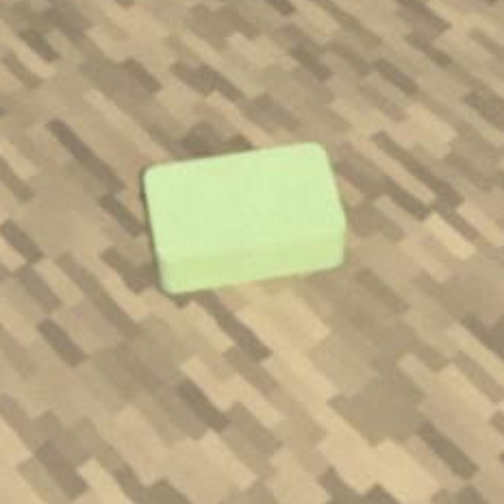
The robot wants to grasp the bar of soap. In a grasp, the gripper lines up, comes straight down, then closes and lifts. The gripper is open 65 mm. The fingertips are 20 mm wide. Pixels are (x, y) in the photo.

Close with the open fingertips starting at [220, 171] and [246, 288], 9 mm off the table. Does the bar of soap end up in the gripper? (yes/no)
yes
